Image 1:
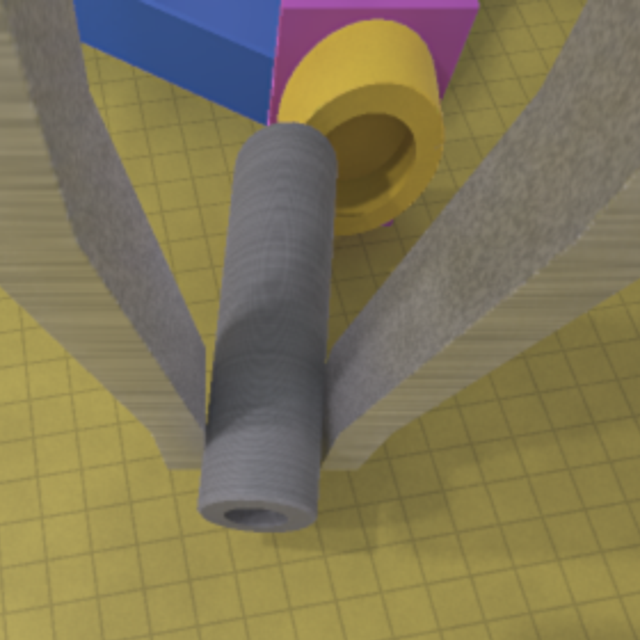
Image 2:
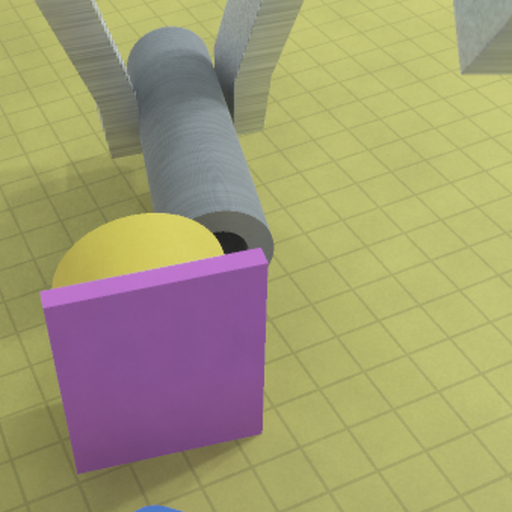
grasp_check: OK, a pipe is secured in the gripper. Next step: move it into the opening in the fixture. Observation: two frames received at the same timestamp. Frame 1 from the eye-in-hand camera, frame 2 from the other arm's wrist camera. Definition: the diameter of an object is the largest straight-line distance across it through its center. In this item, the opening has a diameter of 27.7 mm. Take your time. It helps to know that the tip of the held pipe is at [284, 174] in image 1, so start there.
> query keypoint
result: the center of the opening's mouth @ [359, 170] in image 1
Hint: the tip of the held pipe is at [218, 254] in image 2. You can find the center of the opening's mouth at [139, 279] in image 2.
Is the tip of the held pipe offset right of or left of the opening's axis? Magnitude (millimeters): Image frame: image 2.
Right, 19.3 mm
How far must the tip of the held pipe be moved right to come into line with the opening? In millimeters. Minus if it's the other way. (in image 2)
-19.3
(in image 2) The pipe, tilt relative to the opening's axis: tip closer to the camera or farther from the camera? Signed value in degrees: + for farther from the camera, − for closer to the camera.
-4
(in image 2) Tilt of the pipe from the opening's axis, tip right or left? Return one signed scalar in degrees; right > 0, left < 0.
-5
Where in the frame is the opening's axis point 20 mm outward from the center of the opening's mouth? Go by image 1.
[365, 232]
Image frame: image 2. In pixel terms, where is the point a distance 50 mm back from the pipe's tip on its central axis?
[187, 137]
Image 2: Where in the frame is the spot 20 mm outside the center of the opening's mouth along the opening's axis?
[122, 223]
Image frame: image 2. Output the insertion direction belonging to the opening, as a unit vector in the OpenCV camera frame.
[0.19, 0.64, -0.75]
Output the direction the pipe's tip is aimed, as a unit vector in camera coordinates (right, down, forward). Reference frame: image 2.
[0.09, 0.62, -0.78]
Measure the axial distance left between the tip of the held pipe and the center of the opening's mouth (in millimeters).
2.2 mm
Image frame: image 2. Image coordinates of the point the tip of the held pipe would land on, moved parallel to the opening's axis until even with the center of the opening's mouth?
[221, 261]
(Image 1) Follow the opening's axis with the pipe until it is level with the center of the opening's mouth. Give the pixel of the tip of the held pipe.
[284, 167]
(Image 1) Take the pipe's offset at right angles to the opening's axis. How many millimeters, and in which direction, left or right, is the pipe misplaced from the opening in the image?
18.5 mm, left
